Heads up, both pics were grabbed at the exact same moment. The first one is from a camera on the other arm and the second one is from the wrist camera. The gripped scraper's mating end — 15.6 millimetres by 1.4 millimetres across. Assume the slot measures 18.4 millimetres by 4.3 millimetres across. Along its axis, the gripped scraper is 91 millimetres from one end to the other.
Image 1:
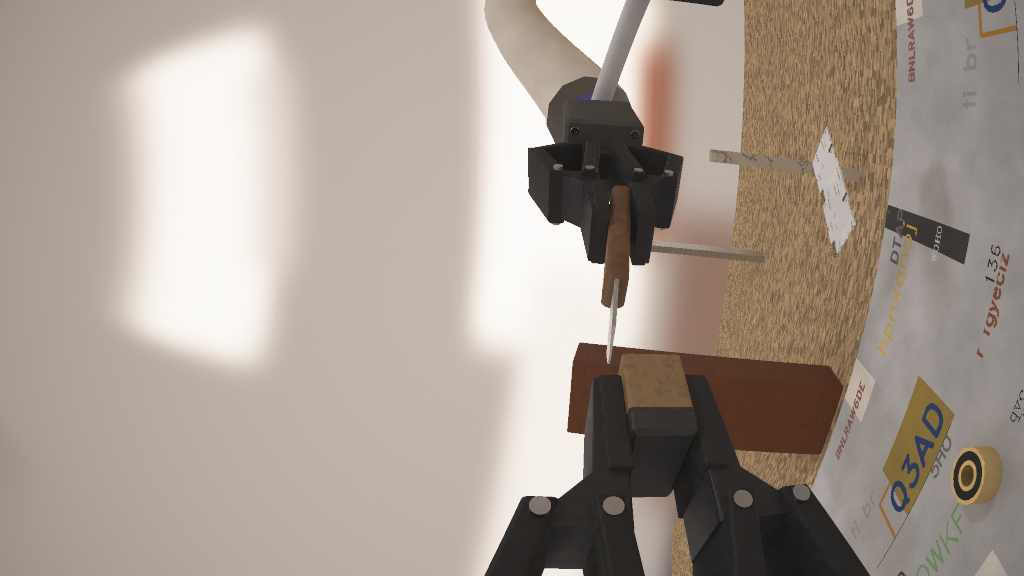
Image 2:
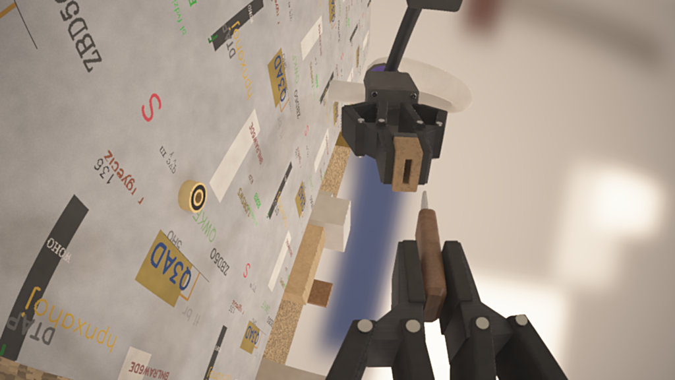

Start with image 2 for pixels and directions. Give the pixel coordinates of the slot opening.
(407, 172)

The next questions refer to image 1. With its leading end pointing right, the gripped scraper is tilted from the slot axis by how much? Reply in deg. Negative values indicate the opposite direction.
-9.3

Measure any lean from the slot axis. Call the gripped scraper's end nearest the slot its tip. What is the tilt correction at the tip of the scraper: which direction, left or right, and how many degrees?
Right, 9.3°

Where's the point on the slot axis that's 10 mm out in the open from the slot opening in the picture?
(638, 369)

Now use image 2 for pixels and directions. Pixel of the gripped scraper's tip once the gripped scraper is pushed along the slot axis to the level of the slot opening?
(418, 178)

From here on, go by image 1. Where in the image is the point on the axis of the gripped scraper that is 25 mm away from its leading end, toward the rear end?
(613, 304)

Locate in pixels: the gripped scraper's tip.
(609, 359)

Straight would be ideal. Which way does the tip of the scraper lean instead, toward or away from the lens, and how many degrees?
Away from the lens, 7.8°

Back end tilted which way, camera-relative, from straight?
Toward the camera.

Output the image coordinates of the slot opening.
(642, 392)

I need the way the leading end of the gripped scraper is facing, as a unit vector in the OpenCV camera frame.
[-0.20, 0.69, -0.69]

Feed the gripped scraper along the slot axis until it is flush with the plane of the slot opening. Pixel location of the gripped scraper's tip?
(614, 402)

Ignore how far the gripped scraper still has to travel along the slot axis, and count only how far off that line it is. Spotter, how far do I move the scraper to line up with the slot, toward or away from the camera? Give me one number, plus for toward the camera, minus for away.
+2.6 mm

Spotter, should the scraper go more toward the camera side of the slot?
Yes

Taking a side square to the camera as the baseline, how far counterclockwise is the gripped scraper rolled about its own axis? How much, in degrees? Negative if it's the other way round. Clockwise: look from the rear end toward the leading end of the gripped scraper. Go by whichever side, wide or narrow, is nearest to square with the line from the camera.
4.0

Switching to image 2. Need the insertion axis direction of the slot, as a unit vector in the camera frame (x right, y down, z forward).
[0.06, -0.59, 0.81]

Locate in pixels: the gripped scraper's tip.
(422, 196)

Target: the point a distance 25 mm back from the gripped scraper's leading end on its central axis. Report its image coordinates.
(424, 217)

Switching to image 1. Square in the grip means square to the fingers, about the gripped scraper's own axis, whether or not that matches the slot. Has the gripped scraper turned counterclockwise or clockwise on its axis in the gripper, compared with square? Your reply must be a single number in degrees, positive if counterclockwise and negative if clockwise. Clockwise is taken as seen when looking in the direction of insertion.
-0.6

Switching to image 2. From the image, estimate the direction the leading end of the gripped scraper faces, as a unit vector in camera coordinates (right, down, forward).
[0.19, -0.44, 0.88]

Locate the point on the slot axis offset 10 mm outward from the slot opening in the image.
(409, 181)

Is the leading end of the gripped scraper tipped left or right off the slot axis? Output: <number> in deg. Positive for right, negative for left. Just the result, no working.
3.8

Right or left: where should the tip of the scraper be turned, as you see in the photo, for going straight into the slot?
left
